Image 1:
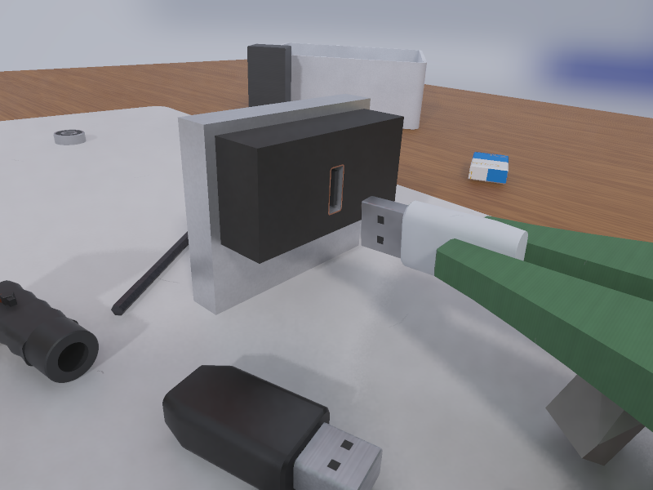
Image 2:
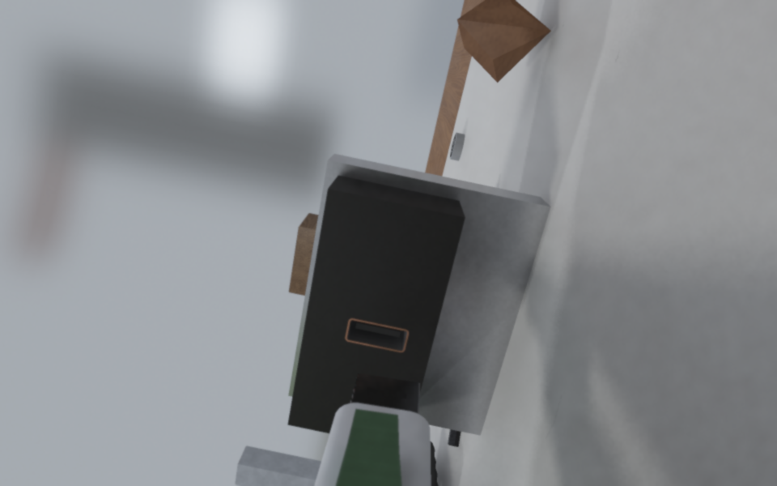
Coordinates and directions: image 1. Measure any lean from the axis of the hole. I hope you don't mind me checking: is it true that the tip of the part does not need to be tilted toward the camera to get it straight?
Yes
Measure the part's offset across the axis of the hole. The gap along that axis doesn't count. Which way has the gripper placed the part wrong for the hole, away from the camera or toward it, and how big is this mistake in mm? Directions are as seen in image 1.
Toward the camera, 1.6 mm.
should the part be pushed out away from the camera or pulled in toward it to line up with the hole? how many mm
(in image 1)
pushed out away from the camera, 1.6 mm
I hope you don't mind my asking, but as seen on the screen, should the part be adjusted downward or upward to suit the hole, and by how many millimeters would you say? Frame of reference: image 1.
Upward, 4.9 mm
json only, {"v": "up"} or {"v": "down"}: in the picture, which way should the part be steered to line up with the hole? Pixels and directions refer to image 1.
{"v": "up"}
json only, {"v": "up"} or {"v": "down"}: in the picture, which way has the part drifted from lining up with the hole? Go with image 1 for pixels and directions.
{"v": "down"}
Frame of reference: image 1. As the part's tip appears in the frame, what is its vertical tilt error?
Tip tilted down
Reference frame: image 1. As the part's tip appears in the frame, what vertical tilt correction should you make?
Tip tilted up
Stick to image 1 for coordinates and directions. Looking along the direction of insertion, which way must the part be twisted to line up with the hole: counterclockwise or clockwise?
clockwise
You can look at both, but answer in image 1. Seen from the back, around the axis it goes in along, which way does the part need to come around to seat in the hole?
Clockwise
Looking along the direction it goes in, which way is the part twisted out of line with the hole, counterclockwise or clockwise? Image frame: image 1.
It's twisted 4° counterclockwise out of line.
